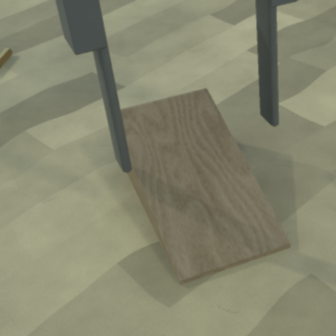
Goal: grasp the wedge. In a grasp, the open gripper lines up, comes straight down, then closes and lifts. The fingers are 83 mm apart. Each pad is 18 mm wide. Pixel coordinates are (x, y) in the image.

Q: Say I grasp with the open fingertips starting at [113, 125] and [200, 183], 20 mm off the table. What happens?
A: It slips out of the fingers as they lift.
